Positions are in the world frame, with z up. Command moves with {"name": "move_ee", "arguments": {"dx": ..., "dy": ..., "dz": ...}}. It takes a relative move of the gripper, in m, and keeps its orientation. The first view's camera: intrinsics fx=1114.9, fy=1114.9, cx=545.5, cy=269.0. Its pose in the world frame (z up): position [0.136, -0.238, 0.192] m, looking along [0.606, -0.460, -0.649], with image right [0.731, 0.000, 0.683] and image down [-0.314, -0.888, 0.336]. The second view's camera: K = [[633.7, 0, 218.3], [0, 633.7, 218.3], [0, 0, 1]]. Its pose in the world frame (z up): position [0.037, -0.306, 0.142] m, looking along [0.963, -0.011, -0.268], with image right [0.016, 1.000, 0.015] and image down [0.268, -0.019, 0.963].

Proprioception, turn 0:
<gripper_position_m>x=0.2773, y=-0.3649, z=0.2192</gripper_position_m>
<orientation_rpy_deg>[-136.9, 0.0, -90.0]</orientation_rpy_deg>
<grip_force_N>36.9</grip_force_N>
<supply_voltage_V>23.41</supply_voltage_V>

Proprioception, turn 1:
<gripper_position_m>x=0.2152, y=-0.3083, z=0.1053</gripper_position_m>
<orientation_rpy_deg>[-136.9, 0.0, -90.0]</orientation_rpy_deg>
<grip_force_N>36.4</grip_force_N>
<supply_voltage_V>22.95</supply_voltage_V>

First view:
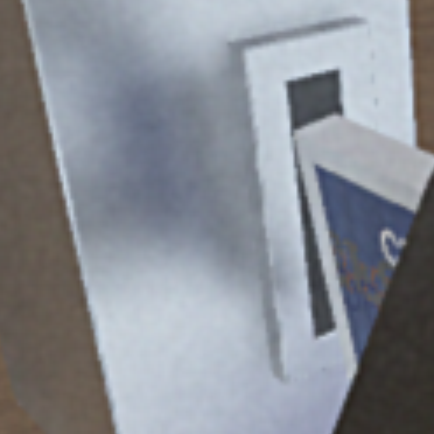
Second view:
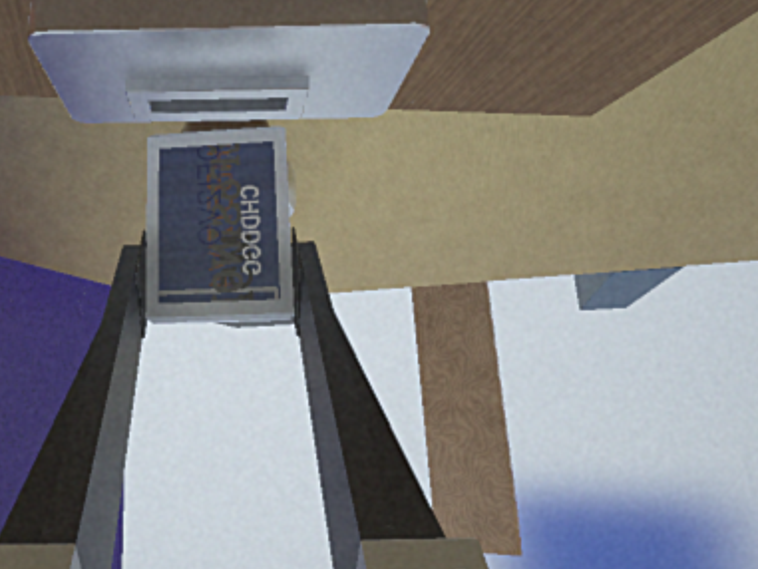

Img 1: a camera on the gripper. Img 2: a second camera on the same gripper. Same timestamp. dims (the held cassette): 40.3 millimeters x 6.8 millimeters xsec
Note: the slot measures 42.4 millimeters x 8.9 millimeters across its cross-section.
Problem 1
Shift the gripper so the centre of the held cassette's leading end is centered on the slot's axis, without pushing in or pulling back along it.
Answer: {"name": "move_ee", "arguments": {"dx": 0.0062, "dy": 0.0004, "dz": 0.0000}}
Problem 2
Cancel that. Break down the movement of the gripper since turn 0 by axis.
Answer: x=-0.0621, y=0.0566, z=-0.1139
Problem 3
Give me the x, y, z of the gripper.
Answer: x=0.2152, y=-0.3083, z=0.1053
